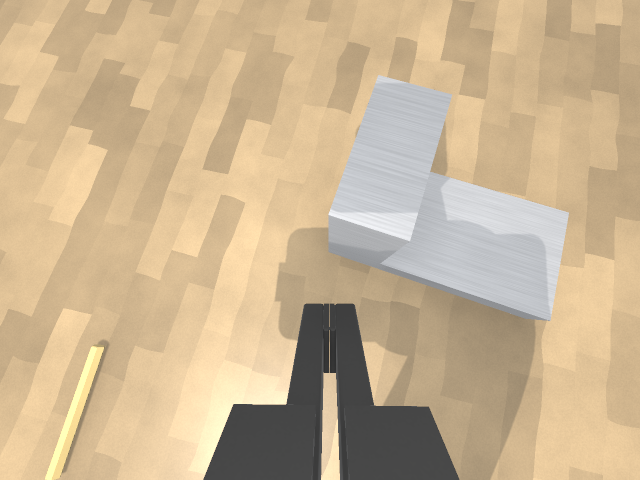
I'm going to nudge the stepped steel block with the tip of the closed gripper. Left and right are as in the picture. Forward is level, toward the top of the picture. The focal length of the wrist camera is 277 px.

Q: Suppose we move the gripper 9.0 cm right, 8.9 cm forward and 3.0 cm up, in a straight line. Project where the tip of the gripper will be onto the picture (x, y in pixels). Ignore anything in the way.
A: [571, 79]

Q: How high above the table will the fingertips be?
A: 7.3 cm

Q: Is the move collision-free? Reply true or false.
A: false

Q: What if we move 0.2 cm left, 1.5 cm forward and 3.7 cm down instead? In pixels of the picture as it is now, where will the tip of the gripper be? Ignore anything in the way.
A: [325, 289]

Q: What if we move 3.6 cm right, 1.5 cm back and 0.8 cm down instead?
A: [413, 357]

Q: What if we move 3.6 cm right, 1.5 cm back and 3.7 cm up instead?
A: [464, 390]

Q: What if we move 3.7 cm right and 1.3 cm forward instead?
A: [416, 291]
